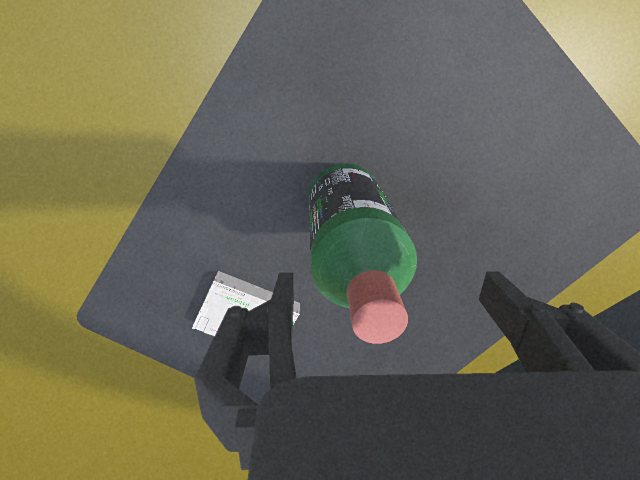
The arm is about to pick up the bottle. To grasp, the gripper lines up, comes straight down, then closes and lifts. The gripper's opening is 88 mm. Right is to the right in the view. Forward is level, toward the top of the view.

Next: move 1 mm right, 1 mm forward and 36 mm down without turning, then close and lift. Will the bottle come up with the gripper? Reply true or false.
false

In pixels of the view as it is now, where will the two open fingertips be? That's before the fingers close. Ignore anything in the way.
(297, 247) and (454, 247)

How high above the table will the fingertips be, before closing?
141 mm
